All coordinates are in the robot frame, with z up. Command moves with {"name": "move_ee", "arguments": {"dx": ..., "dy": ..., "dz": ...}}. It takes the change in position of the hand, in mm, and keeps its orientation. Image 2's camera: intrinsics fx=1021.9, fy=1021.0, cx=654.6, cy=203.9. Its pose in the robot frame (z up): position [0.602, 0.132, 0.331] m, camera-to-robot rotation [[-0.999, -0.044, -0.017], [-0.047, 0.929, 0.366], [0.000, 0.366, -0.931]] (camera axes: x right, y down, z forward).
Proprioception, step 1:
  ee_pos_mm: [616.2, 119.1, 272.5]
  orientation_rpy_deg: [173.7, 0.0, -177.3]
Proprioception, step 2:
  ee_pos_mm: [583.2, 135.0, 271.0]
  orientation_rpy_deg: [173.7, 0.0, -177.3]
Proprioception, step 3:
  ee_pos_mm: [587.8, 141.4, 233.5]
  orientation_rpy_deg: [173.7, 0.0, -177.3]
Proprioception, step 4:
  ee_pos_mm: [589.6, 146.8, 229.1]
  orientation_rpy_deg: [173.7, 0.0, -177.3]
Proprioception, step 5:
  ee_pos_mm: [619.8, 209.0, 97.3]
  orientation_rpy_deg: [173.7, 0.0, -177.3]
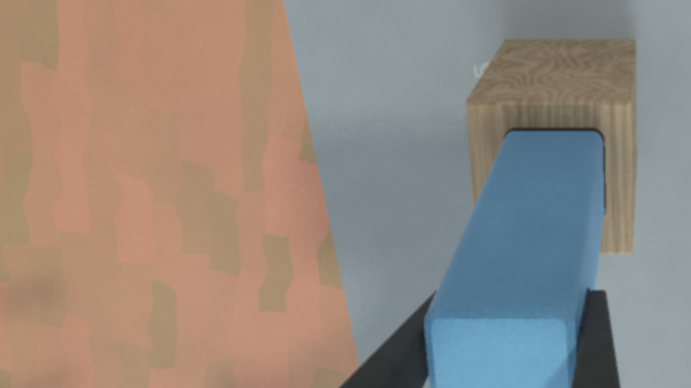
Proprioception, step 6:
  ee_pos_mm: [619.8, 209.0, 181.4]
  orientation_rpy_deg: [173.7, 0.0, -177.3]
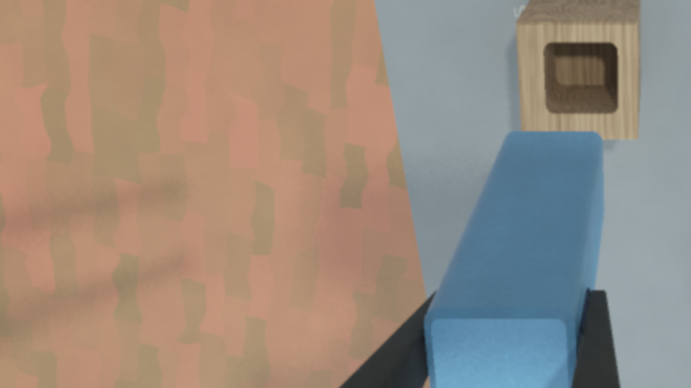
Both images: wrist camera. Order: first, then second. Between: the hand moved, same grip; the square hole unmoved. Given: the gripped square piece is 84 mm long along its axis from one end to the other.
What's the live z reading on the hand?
181.4

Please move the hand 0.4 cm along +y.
{"name": "move_ee", "arguments": {"dx": 0.0, "dy": 4.0, "dz": 0.0}}
